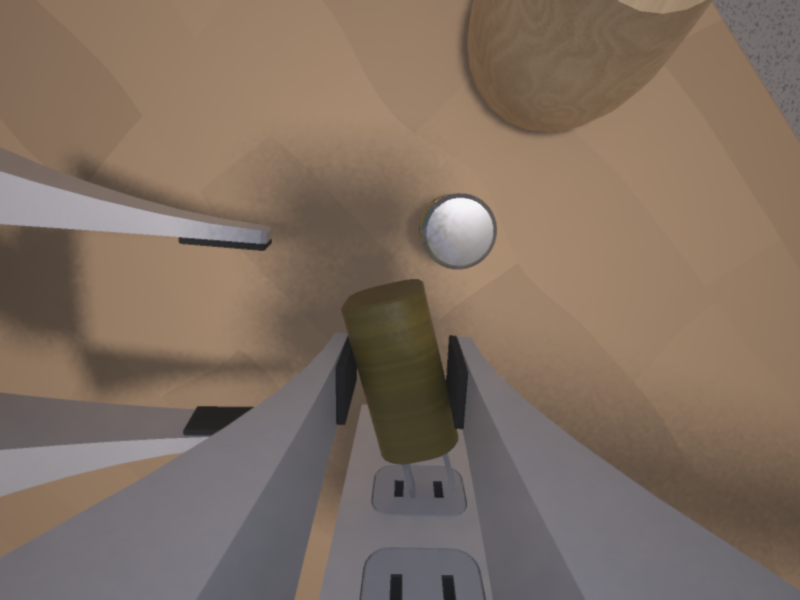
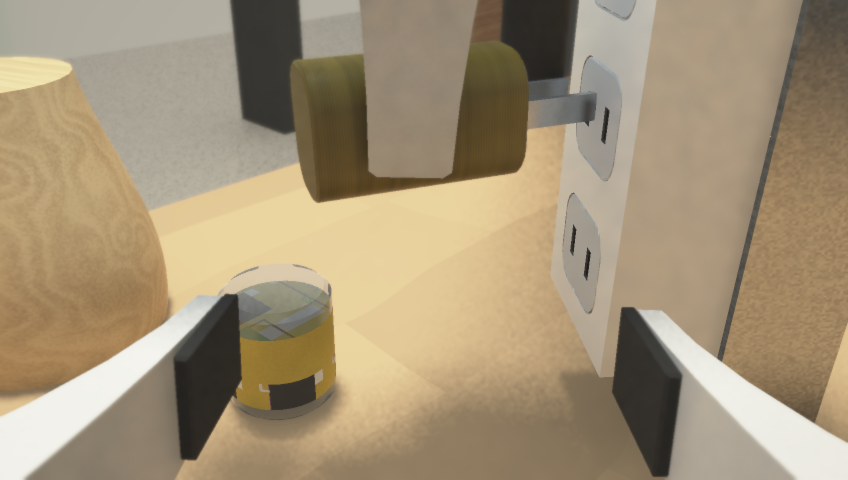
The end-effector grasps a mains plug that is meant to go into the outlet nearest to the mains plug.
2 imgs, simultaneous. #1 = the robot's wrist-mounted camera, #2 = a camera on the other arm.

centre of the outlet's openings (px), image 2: [596, 116]
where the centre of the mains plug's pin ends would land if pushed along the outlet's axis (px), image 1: [432, 495]
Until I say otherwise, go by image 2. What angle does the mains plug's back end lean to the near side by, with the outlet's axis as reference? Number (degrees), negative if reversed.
13
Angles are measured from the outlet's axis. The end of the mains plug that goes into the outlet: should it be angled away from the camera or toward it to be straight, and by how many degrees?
Toward the camera, 13°
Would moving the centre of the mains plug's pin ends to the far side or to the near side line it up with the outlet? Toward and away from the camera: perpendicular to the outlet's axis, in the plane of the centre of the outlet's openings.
near side
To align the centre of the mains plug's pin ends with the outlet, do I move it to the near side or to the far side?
near side
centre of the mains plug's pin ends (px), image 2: [580, 98]
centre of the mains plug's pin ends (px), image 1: [432, 488]
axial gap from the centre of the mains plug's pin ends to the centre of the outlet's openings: 3 mm
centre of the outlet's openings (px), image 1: [418, 488]
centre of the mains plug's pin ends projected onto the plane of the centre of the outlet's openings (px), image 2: [592, 98]
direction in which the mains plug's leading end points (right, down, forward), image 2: [0.95, -0.16, 0.28]
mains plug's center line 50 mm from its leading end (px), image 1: [395, 340]
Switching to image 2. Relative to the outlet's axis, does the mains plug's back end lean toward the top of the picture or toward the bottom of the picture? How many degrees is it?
down, 6°
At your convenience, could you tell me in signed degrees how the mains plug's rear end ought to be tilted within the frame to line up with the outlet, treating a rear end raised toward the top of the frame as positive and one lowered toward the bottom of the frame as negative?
+6°
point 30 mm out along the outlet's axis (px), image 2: [466, 118]
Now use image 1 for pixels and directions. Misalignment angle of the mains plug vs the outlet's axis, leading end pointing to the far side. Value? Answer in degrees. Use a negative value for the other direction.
-1
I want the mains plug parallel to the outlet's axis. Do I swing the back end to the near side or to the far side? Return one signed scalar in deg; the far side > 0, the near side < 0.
-1
